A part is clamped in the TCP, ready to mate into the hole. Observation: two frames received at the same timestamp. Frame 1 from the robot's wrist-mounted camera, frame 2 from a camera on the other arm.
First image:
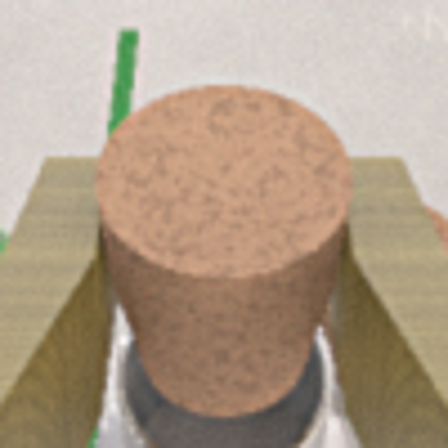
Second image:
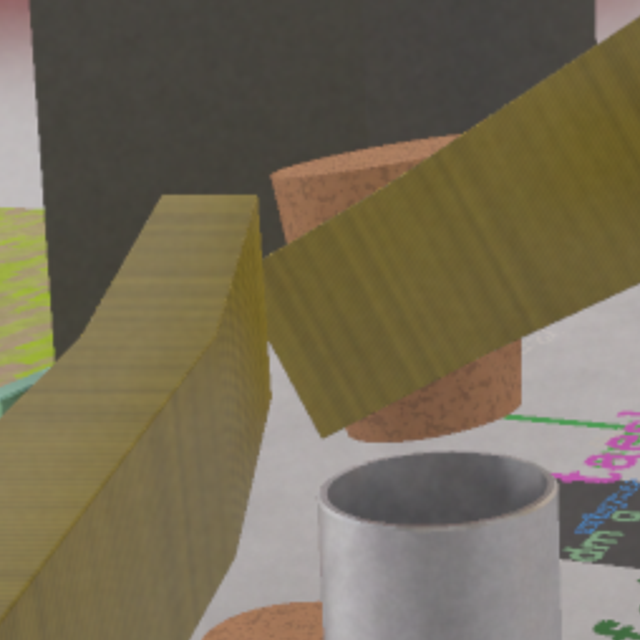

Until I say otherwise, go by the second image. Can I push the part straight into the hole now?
No. Tilt the part's top 8 degrees right and 3 degrees toward the camera, pivoting on its leading end. Then guide it straight in.
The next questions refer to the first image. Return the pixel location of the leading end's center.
(224, 342)
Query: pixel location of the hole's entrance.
(224, 371)
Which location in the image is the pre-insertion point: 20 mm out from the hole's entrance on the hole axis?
(224, 308)
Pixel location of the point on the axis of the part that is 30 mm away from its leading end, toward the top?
(224, 202)
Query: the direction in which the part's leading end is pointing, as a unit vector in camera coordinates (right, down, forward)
[0.00, 0.69, 0.72]
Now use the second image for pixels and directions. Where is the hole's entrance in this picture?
(437, 486)
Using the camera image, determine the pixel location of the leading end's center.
(434, 416)
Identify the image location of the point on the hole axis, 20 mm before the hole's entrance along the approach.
(431, 339)
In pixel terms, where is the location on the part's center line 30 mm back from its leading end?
(394, 192)
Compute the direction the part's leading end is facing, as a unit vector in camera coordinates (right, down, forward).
[0.17, 0.98, 0.10]
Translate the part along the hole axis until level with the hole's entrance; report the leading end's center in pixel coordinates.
(437, 486)
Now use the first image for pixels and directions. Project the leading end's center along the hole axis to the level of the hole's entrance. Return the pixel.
(224, 371)
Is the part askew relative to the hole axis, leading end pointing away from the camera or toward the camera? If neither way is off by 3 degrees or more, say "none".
toward
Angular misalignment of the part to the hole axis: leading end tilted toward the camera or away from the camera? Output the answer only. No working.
toward
